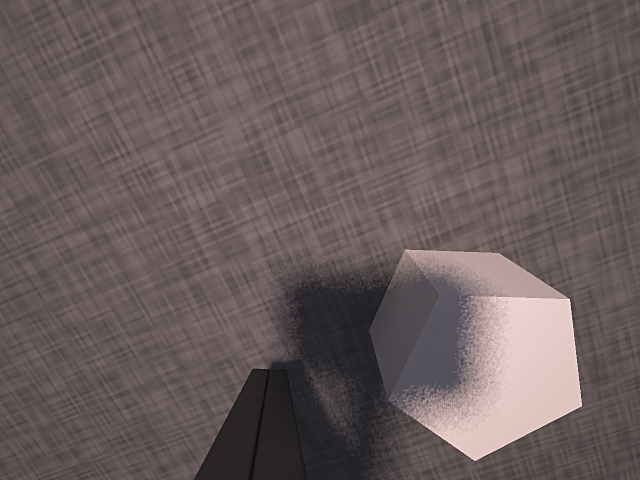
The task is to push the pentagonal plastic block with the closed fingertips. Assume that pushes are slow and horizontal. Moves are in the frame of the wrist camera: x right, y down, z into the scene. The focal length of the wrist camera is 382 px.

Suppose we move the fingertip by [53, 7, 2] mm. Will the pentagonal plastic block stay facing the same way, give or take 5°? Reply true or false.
false
